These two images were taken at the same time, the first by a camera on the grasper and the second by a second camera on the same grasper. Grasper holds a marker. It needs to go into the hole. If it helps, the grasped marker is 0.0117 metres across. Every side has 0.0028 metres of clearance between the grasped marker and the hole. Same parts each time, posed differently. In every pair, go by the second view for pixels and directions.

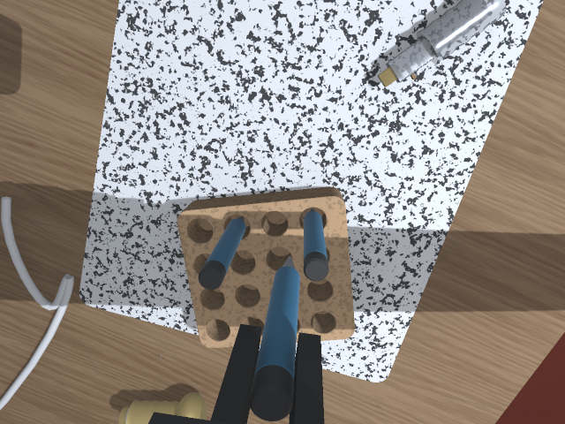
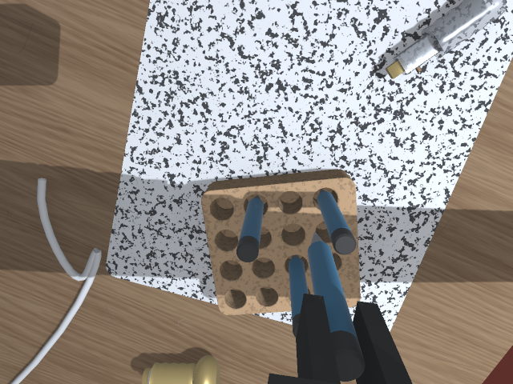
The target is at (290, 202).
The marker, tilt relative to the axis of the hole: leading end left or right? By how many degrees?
1° right

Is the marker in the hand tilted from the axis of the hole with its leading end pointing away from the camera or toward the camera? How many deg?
0°

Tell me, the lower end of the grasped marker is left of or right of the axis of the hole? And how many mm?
11.8 mm right

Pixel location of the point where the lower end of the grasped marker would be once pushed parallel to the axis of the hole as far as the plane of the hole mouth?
(307, 203)

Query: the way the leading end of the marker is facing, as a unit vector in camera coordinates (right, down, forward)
[0.07, -0.27, 0.96]

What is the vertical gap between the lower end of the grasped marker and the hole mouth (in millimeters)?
55.1

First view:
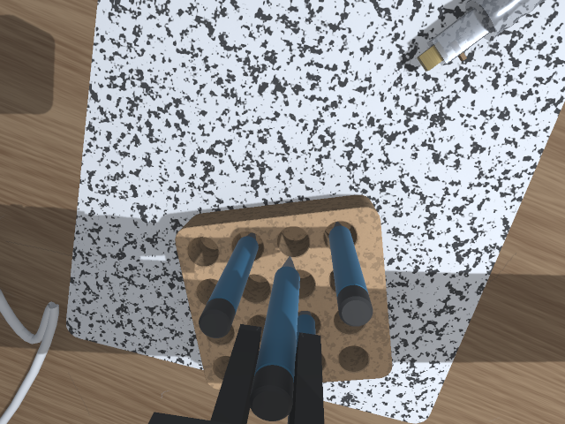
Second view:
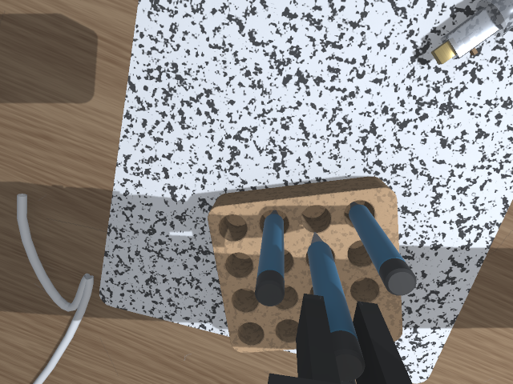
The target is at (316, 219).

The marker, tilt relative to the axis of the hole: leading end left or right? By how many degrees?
0°

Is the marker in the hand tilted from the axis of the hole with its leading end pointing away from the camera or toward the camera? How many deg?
0°

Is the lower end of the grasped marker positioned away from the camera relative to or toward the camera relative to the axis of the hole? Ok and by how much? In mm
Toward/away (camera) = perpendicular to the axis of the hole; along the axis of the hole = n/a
4.4 mm away

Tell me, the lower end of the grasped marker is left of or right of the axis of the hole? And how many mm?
2.5 mm left

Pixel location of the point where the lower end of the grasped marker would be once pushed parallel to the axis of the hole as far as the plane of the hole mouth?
(313, 227)

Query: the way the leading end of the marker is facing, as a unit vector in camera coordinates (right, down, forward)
[0.07, -0.27, 0.96]

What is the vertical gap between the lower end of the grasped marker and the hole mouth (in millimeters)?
8.9

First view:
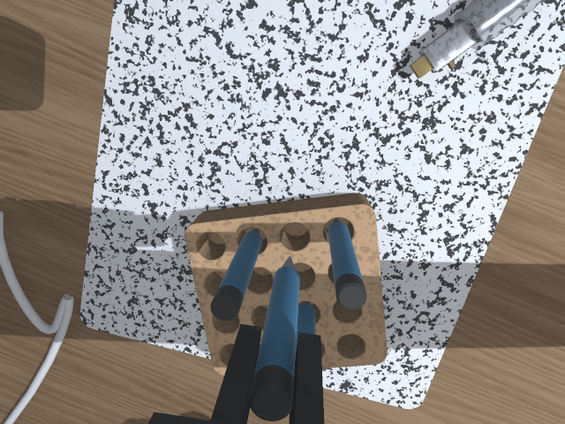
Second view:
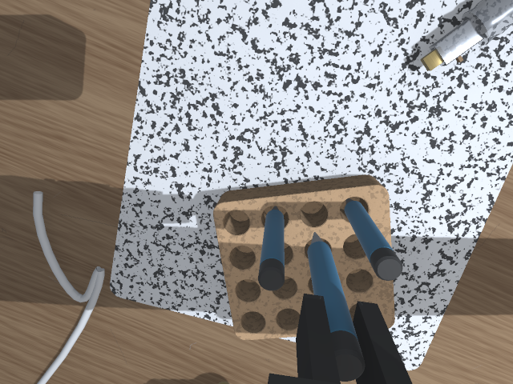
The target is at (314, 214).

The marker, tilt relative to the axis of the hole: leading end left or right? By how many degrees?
0°

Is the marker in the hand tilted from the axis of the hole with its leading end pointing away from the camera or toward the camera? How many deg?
0°

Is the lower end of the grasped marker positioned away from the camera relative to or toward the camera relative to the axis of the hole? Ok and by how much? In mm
1.8 mm away

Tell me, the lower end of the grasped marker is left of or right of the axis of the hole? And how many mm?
2.1 mm left

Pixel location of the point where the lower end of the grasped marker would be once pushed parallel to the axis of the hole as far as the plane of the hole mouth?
(311, 217)

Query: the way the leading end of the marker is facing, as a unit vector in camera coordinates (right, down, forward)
[0.07, -0.27, 0.96]

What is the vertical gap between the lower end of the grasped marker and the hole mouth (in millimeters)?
24.9

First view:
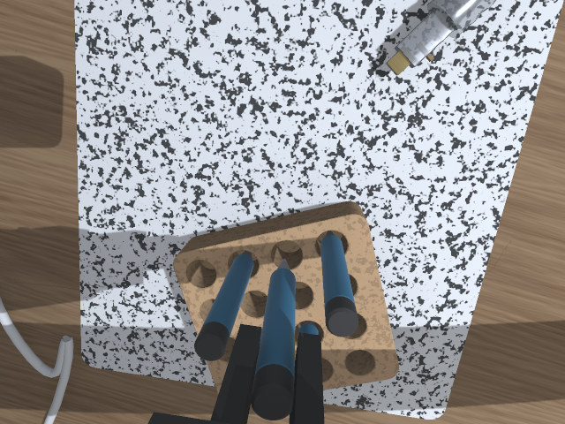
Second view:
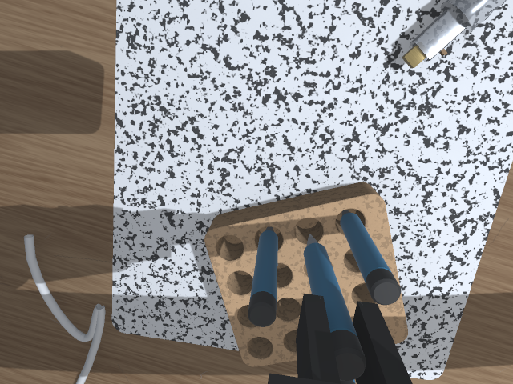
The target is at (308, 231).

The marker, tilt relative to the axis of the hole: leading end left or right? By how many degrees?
2° left

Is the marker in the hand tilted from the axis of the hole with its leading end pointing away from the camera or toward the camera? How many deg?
1° away

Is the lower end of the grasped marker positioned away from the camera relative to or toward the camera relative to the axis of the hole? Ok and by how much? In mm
2.6 mm toward

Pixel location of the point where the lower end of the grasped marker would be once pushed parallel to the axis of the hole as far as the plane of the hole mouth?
(308, 227)

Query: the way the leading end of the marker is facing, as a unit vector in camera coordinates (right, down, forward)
[0.04, -0.25, 0.97]

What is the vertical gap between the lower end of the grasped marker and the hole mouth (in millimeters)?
11.6

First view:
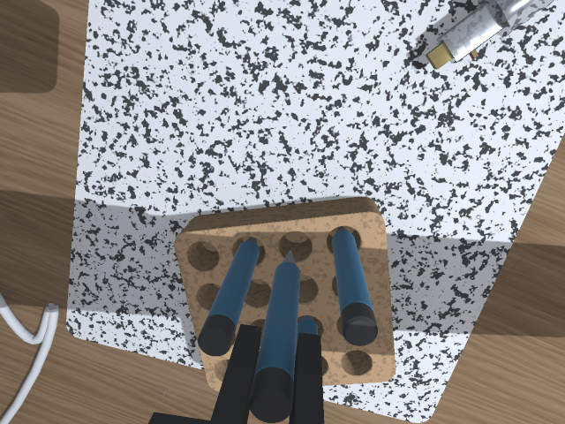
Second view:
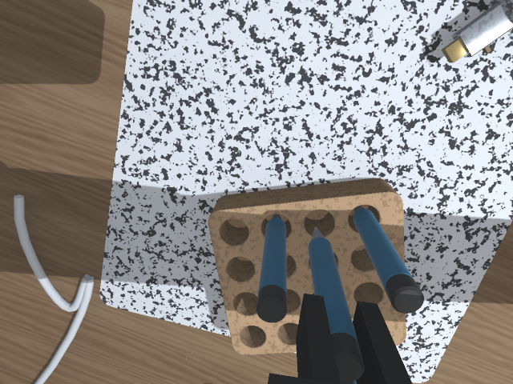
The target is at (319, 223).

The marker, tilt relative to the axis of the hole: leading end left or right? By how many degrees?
0°

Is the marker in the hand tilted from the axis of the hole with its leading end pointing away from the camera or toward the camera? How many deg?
0°

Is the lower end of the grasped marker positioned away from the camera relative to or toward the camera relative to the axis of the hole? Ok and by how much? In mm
0.4 mm away

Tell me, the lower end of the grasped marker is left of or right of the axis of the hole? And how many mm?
2.5 mm left

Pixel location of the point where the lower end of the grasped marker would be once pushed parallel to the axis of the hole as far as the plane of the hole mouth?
(315, 225)

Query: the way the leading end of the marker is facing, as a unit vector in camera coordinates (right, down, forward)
[0.08, -0.31, 0.95]

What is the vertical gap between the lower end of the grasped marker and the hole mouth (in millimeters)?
3.1
